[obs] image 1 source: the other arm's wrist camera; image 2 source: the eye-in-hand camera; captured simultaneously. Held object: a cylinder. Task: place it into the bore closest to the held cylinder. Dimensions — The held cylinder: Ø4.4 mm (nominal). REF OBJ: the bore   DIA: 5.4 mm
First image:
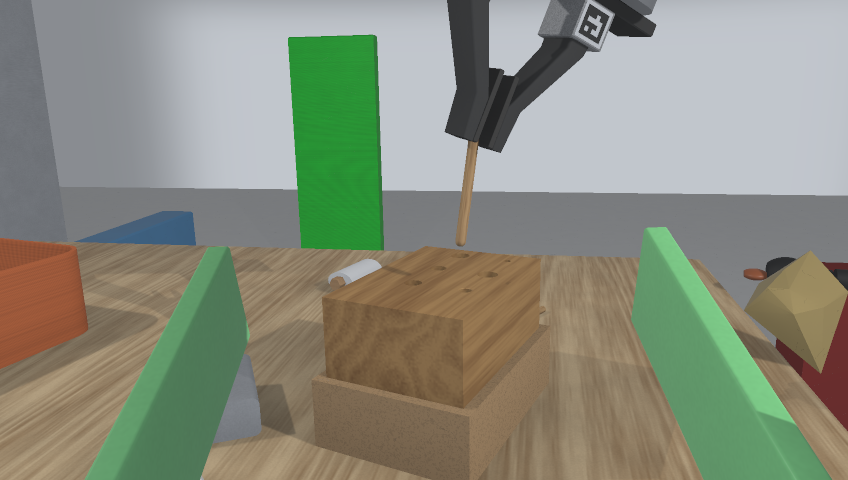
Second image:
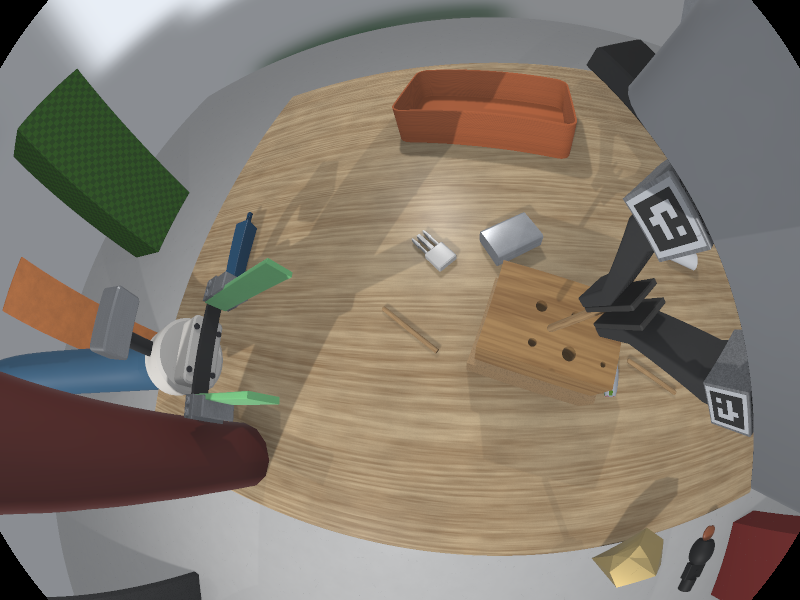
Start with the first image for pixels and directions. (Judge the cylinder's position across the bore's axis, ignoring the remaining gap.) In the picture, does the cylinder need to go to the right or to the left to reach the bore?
It needs to go to the right.
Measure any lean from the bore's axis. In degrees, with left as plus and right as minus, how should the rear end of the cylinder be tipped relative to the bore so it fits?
+8°
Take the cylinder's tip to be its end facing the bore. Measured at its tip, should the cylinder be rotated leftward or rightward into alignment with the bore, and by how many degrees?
Rightward, 8°
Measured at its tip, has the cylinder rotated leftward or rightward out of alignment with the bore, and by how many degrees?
Leftward, 8°
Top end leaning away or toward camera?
away
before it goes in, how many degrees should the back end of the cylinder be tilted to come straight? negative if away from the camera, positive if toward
+19°
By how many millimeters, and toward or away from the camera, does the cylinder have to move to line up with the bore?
6.1 mm toward the camera.
